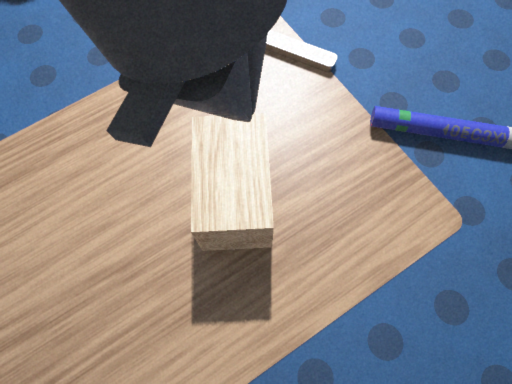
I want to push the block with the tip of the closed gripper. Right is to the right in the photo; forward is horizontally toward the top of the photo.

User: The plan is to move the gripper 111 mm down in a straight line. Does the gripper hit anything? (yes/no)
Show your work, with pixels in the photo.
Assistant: Path of the gripper's tip: (244, 115) to (251, 200)
Height above the table: 123 mm to 12 mm
After 74 mm, a finger hits the block at (243, 179).
Answer: yes
